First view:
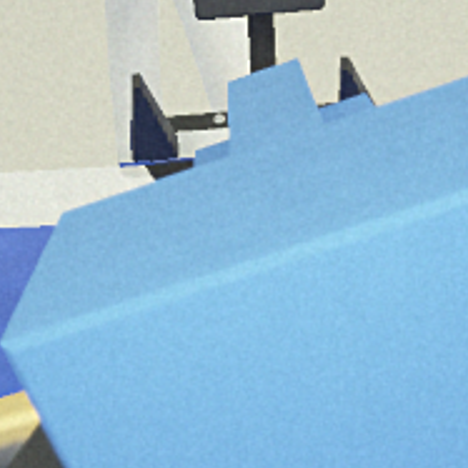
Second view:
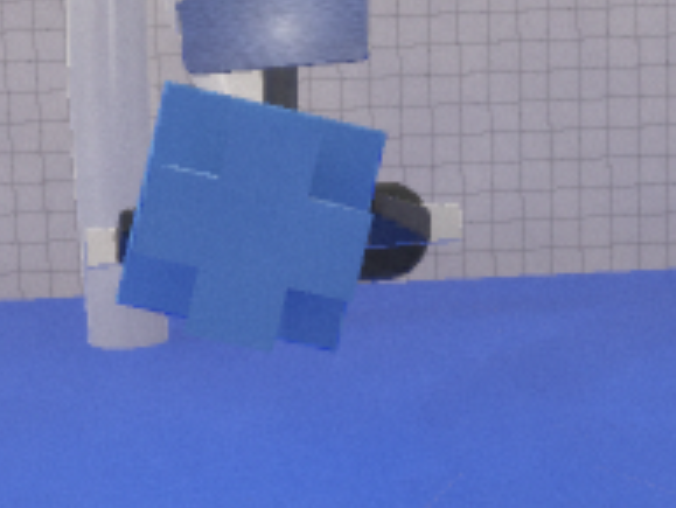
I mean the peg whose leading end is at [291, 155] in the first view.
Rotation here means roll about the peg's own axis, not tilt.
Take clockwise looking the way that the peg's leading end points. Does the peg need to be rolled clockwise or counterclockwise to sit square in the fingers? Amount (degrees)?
17 degrees clockwise

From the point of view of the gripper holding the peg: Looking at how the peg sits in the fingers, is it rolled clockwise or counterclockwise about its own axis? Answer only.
counterclockwise

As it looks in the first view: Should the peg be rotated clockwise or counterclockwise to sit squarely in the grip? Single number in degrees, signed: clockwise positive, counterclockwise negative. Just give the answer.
17

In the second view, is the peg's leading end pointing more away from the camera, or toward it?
toward
